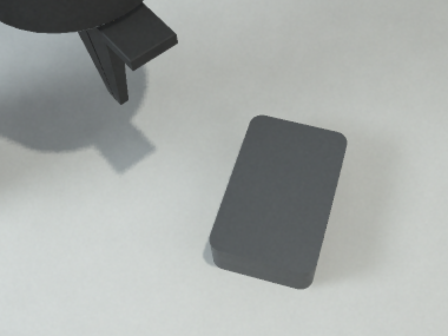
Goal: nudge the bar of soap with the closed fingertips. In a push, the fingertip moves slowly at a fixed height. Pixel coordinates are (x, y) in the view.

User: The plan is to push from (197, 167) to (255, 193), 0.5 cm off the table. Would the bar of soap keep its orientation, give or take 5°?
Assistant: Yes
